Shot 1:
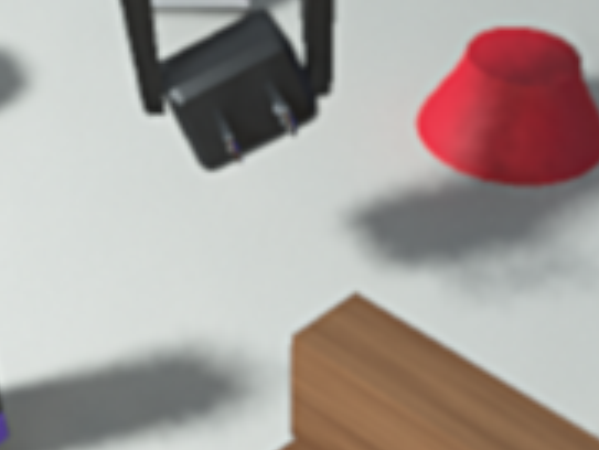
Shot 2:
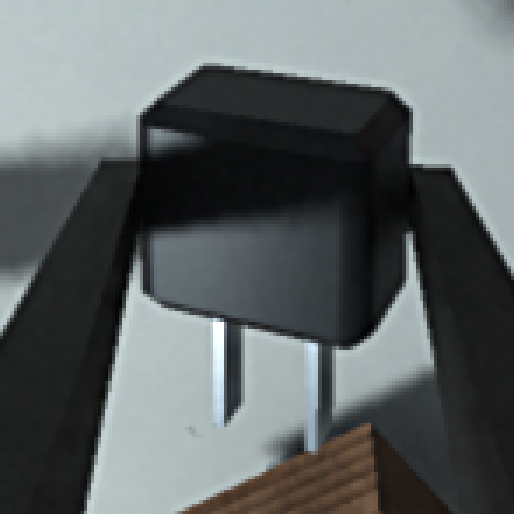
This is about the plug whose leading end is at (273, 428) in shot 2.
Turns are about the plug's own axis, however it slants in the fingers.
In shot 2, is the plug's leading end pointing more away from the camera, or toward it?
away
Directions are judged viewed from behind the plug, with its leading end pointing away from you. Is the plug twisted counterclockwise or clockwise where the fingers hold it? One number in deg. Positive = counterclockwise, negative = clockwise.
-21
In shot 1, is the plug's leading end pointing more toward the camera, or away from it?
toward
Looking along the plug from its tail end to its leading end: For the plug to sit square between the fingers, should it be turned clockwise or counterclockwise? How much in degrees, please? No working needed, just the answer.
21° counterclockwise
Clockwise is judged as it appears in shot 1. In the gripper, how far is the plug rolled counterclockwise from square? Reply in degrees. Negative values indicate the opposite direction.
21
